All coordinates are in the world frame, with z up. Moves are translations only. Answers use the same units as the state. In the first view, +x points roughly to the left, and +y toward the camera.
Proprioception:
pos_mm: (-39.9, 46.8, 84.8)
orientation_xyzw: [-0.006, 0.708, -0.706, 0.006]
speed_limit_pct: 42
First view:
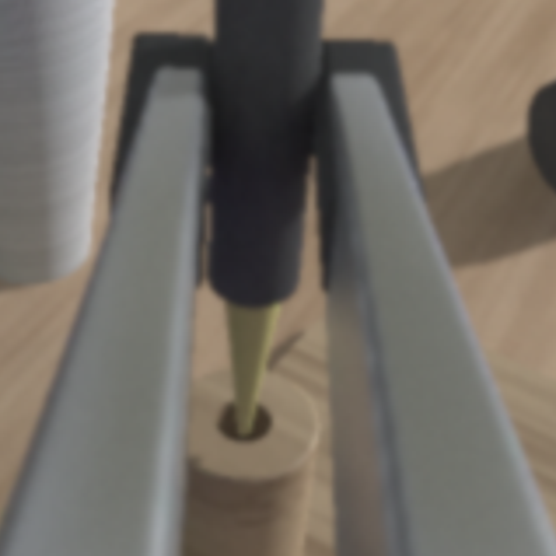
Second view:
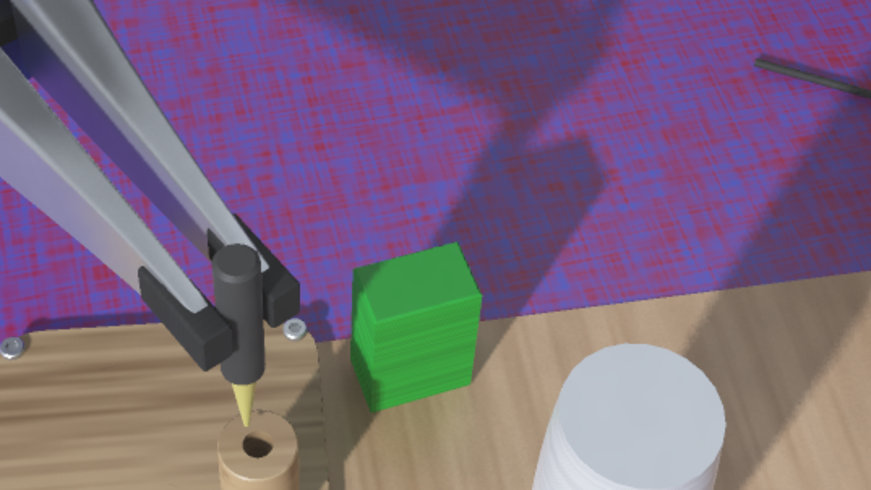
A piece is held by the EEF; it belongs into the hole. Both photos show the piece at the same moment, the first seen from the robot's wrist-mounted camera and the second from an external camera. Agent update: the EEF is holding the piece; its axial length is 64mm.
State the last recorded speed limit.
42%
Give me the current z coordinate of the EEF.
84.8
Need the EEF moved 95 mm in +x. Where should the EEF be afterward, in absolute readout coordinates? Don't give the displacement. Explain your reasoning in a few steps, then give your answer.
Now at (-39.9, 46.8, 84.8)
Move by (95.0, 0.0, 0.0)
x: -39.9 + 95.0 = 55.1
y: 46.8 + 0.0 = 46.8
z: 84.8 + 0.0 = 84.8
Answer: (55.1, 46.8, 84.8)
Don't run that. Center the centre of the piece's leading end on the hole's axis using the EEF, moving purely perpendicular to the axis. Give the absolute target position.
(-39.9, 42.5, 84.8)
